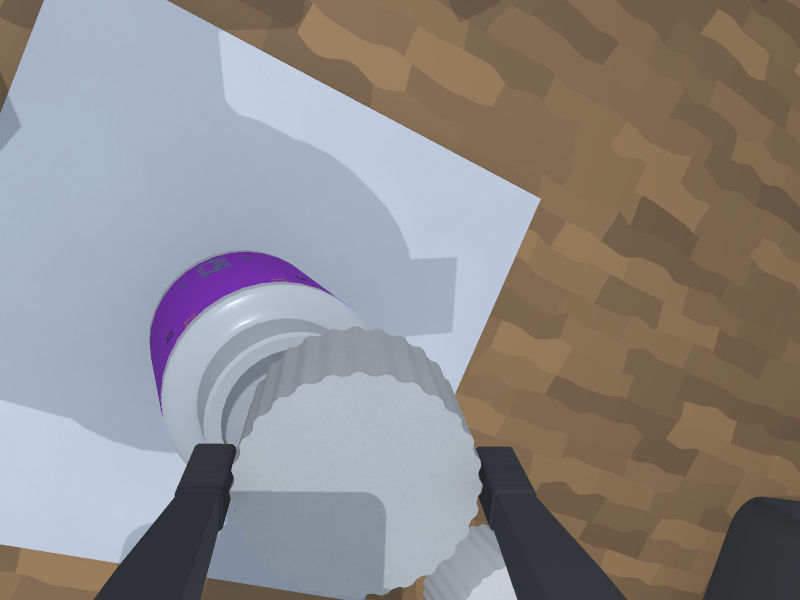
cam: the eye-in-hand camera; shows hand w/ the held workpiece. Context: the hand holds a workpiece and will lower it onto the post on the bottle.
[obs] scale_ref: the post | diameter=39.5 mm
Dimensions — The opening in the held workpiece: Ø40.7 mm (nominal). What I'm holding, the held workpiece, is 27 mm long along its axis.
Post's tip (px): (295, 418)
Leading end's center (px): (354, 426)
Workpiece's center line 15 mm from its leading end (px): (356, 459)
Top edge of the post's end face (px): (291, 336)
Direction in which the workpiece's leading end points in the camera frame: [-0.09, -0.26, 0.96]
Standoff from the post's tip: 7.1 mm
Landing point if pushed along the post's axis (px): (344, 414)
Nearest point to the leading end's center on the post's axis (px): (303, 430)
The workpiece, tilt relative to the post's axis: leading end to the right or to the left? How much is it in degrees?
17° right
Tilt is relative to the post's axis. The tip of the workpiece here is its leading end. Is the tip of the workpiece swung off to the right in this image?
Yes.
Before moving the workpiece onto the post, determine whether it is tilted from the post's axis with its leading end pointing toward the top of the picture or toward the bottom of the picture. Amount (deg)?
1° up
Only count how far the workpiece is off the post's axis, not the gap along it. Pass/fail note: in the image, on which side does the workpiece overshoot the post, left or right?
Right
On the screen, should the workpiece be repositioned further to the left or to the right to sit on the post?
It should be repositioned further to the left.
